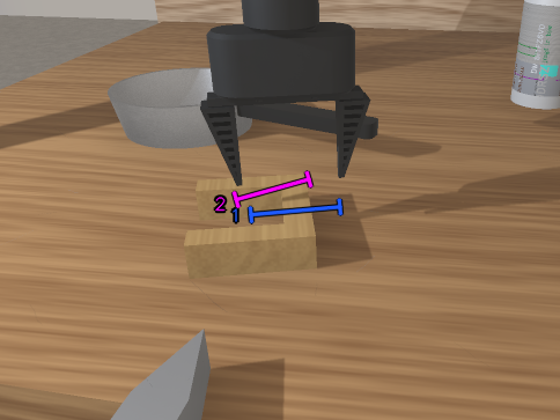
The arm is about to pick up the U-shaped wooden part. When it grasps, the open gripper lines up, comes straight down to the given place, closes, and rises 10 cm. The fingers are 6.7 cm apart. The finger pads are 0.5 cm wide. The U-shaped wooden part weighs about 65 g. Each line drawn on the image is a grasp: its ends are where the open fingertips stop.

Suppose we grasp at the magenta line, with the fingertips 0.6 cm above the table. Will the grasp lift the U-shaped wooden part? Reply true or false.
false
